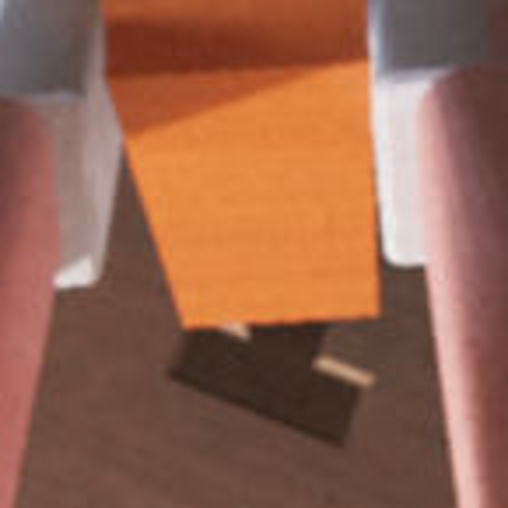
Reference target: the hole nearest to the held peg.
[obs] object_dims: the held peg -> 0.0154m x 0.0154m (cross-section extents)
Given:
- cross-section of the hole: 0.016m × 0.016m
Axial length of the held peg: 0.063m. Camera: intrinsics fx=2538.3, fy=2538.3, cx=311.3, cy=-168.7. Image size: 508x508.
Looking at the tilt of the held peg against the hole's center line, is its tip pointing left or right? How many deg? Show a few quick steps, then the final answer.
Tip at (275, 227)
50 mm back along its center line: (243, 21)
If it were straight, that would be at (267, 27)
The difference has a component of 24.2 px left
At about 15.83 px/mm, that's 24.2 / 15.83 = 1.5 mm
Its rear end leans asin(1.5 / 50) = 2° that way, so its tip points right
=> Right, 2°
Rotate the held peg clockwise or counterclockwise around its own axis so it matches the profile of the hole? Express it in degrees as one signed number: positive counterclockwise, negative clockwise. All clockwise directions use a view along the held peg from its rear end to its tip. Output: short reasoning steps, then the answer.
Across its tip, its midline runs from (181, 233) to (370, 221)
Matched to the hole, that would run from (188, 193) to (364, 261)
So it's rolled about 25° counterclockwise
=> -25
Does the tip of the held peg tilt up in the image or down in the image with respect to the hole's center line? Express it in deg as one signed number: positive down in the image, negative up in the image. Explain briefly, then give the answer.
Tip at (275, 227)
50 mm back along its center line: (243, 21)
If it were straight, that would be at (267, 27)
The difference has a component of 6.9 px up in the image
At about 15.01 px/mm, that's 6.9 / 15.01 = 0.5 mm
Its rear end leans asin(0.5 / 50) = 1° that way, so its tip points down in the image
=> +1
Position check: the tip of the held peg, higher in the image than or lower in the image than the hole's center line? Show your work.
Tip at (275, 227), hole at (292, 322)
Gap along the axis ≈ 23.4 mm
Pushed straight in, it lands at (278, 292)
Its miss has a component of 29.5 px up in the image
Scale that way ≈ 11.09 px/mm
Offset = 29.5 / 11.09 = 2.7 mm
=> Higher
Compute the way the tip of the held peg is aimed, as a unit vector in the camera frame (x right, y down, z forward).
[0.03, 0.40, 0.91]
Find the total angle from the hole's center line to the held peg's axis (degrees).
2°
